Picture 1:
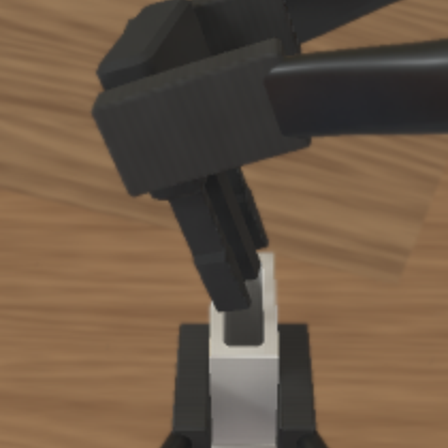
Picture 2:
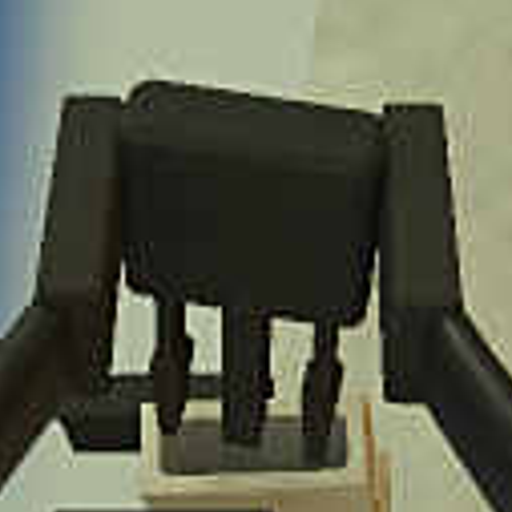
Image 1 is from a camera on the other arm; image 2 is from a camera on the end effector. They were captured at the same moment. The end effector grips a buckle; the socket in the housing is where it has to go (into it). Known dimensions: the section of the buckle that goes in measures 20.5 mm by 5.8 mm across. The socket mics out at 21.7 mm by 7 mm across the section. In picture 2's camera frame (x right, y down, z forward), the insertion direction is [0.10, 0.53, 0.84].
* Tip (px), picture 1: (244, 275)
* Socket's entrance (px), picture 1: (243, 300)
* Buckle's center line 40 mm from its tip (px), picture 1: (158, 65)
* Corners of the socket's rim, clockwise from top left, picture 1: (224, 259), (262, 259), (264, 346), (222, 346)
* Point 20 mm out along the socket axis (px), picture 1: (243, 210)
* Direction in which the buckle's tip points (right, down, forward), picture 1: [0.32, 0.76, 0.57]
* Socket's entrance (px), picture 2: (252, 444)
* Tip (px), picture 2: (245, 428)
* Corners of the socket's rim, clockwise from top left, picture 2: (159, 419), (347, 412), (348, 469), (158, 476)
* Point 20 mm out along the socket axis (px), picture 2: (230, 383)
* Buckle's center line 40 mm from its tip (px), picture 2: (251, 168)
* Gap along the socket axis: 6 mm
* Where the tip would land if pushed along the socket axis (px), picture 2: (251, 445)
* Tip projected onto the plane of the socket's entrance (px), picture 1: (244, 301)

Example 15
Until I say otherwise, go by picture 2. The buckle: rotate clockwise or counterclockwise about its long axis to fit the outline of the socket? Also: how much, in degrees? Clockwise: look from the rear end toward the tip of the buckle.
Counterclockwise, 10.6 degrees

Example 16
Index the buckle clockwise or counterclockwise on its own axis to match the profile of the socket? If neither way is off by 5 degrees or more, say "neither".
Counterclockwise

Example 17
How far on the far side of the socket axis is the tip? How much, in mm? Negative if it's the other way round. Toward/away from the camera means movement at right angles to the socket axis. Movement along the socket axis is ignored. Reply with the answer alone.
0

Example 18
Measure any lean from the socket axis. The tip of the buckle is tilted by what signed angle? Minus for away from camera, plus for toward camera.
+15.2°

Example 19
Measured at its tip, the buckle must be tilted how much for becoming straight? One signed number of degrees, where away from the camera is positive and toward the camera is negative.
+15.2°

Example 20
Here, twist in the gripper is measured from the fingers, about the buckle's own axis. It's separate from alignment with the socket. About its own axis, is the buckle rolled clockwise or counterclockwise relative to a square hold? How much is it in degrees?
Clockwise, 10.6 degrees

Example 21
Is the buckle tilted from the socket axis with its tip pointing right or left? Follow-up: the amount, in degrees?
Left, 12.9 degrees

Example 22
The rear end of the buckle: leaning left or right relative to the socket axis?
Right

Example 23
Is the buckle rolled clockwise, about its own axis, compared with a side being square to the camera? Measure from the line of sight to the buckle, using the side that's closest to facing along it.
Yes
